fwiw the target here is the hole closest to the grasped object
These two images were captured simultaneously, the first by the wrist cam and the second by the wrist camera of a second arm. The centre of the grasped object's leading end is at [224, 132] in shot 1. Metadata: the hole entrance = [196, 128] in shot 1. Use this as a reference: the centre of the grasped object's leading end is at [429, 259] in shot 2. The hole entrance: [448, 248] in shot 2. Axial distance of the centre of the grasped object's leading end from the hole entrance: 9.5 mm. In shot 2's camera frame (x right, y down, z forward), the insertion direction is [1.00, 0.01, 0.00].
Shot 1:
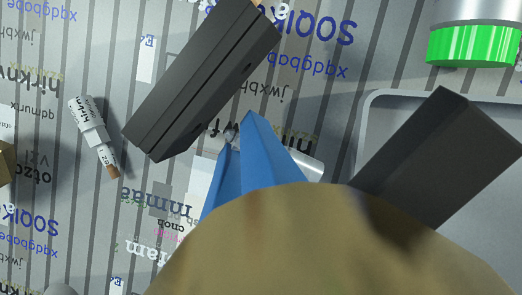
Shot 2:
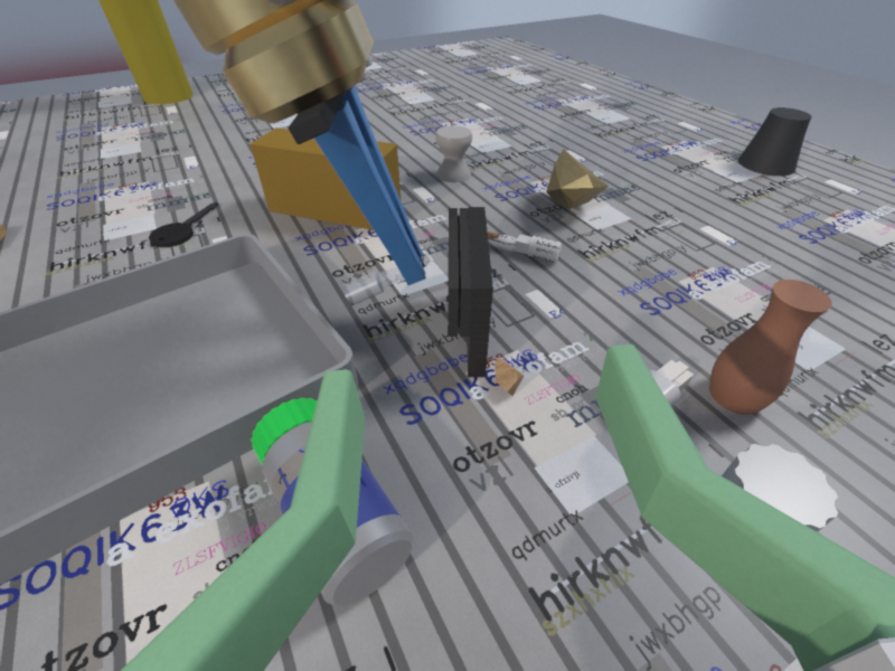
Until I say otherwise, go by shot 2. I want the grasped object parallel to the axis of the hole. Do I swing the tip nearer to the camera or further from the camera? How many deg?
1 deg further
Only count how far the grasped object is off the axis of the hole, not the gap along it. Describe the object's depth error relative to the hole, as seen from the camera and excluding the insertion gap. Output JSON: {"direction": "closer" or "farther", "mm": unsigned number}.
{"direction": "closer", "mm": 3.6}
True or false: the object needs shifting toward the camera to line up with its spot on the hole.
False
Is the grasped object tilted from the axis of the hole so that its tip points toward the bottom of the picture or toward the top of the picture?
Up
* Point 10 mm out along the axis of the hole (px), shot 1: [214, 144]
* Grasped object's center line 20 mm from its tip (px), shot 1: [267, 151]
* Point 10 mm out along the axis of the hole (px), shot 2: [428, 247]
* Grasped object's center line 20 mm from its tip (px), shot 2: [393, 275]
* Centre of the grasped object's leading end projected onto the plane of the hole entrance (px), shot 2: [448, 259]
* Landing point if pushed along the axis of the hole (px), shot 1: [208, 116]
